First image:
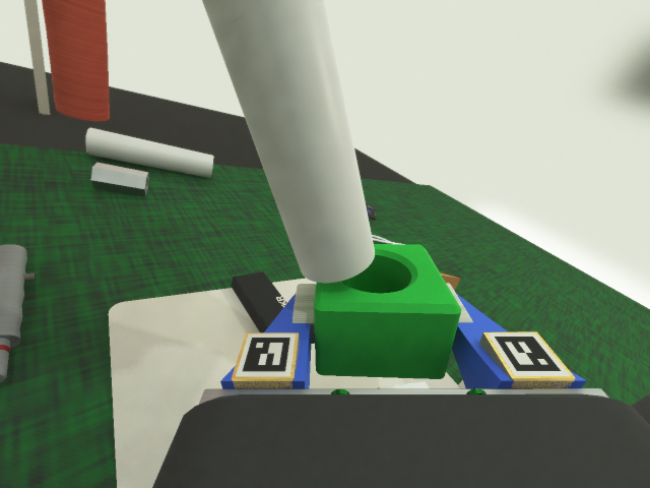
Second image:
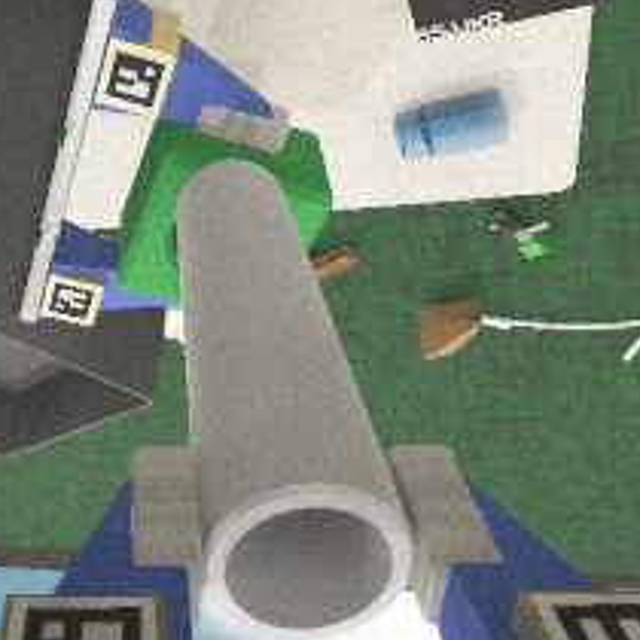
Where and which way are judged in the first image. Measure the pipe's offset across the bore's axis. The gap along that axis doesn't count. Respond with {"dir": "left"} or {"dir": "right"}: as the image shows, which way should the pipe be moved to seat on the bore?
{"dir": "right"}

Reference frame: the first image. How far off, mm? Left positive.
14 mm

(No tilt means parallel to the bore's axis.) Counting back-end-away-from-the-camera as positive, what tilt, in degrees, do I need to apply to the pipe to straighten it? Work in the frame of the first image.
5 degrees

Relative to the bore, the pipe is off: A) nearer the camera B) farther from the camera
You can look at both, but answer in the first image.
A

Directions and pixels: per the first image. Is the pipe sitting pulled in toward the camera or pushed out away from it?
Pulled in toward the camera, 6 mm.

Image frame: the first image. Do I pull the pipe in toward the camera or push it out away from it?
Push it out away from the camera, 6 mm.

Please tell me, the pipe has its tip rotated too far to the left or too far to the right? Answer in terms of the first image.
Too far to the right.

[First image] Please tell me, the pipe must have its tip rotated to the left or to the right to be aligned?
To the left.
